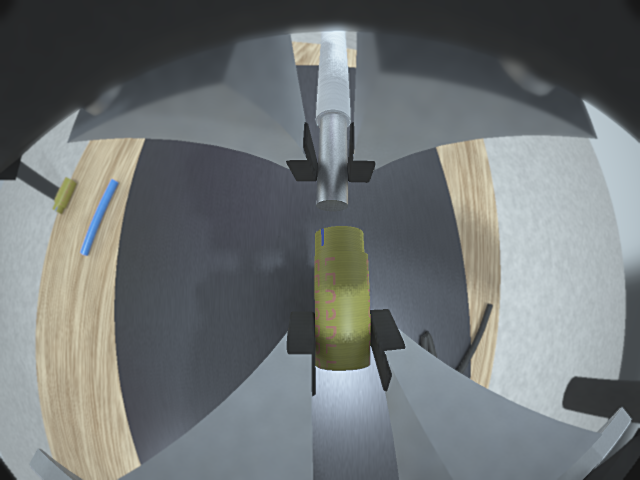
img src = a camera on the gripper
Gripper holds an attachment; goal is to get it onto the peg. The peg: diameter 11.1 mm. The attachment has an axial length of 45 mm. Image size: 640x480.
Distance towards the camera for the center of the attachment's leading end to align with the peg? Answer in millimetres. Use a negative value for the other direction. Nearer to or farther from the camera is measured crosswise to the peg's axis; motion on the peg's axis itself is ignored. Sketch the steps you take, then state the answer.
Leading end at [339, 233], peg at [332, 206]
Gap along the axis ≈ 8.5 mm
Pushed straight on, it lands at [339, 210]
Its miss has a component of 4.8 px away from the camera
Scale that way ≈ 0.98 px/mm
Offset = 4.8 / 0.98 = 4.9 mm
=> +4.9
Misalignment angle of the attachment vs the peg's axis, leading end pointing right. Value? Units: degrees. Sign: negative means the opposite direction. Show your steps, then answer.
Leading end at [339, 233]
30 mm back along its center line: [341, 319]
If it were straight, that would be at [337, 319]
The difference has a component of 4.1 px right
At about 2.97 px/mm, that's 4.1 / 2.97 = 1.4 mm
Its rear end leans asin(1.4 / 30) = 3° that way, so its leading end points left
=> -3
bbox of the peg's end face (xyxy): [316, 199, 348, 211]
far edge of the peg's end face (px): [332, 211]
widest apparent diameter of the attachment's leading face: 48 px
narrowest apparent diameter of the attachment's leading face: 14 px
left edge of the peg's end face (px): [316, 205]
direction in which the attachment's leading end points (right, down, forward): [-0.01, -0.96, 0.27]
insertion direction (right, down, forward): [0.03, -0.97, 0.22]
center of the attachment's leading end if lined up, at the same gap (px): [331, 229]
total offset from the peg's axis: 5.6 mm
